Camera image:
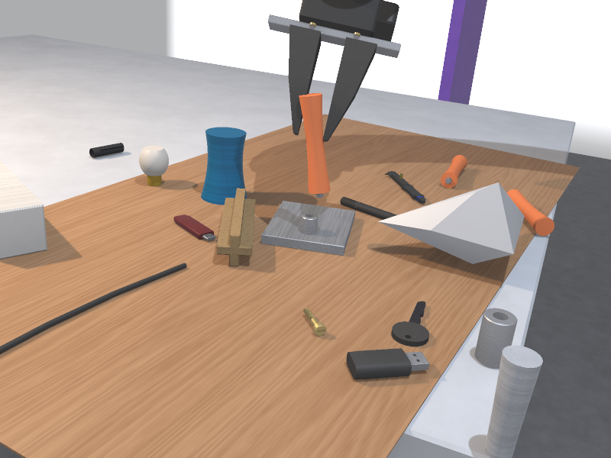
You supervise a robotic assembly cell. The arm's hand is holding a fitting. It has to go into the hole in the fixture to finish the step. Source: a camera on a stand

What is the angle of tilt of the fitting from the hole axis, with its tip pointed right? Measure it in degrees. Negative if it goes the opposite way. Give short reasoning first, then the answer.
Tip at [320, 197]
50 mm back along its center line: [314, 134]
If it were straight, that would be at [325, 135]
The difference has a component of 11.7 px left
At about 1.32 px/mm, that's 11.7 / 1.32 = 8.9 mm
Its top leans asin(8.9 / 50) = 10° that way, so its tip points right
So: +10
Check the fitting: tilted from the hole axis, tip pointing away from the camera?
no
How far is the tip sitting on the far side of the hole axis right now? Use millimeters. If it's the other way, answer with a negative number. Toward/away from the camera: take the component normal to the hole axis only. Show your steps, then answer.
Tip at [320, 197], hole at [309, 215]
Gap along the axis ≈ 16.8 mm
Pushed straight in, it lands at [318, 216]
Its miss has a component of 0.3 px toward the camera
Scale that way ≈ 0.47 px/mm
Offset = 0.3 / 0.47 = 0.6 mm
So: -0.6
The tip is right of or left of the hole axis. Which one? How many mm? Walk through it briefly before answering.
Tip at [320, 197], hole at [309, 215]
Gap along the axis ≈ 16.8 mm
Pushed straight in, it lands at [318, 216]
Its miss has a component of 8.4 px right
Scale that way ≈ 1.26 px/mm
Offset = 8.4 / 1.26 = 6.7 mm
So: right, 6.7 mm
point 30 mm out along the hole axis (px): [313, 180]
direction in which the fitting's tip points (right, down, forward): [0.09, 0.94, 0.32]
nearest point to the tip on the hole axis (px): [311, 196]
